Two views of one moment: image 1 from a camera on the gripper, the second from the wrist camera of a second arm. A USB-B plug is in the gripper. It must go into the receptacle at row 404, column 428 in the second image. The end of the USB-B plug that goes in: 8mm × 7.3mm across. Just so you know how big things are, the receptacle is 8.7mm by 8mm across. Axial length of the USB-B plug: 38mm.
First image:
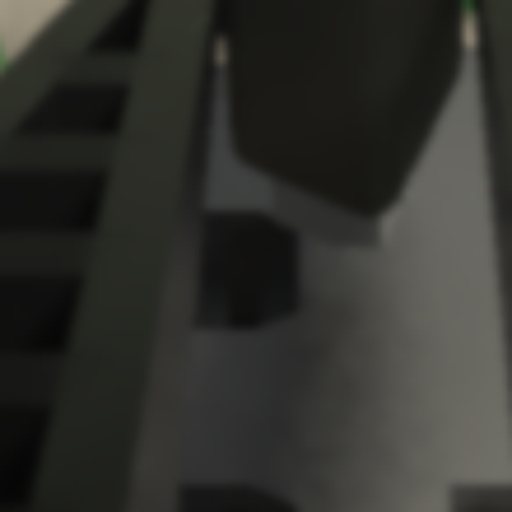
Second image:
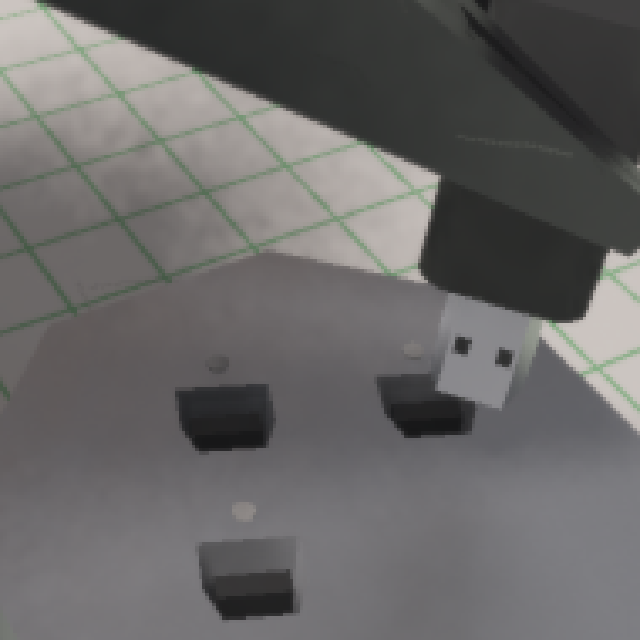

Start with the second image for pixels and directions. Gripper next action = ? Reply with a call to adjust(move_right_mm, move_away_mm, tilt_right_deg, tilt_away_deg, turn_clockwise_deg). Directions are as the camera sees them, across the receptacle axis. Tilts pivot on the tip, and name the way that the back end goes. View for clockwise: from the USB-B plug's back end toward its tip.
adjust(-3.6, 6.5, -4, -2, -25)
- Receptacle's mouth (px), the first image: (243, 269)
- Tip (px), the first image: (348, 192)
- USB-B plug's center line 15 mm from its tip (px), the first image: (348, 80)
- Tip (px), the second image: (476, 373)
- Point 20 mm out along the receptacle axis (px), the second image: (458, 237)
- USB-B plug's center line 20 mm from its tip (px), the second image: (532, 185)
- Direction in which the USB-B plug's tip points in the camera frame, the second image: [-0.14, 0.76, 0.64]
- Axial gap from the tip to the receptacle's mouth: 11.1 mm
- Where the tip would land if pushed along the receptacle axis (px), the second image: (458, 462)
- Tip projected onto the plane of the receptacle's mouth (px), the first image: (348, 254)
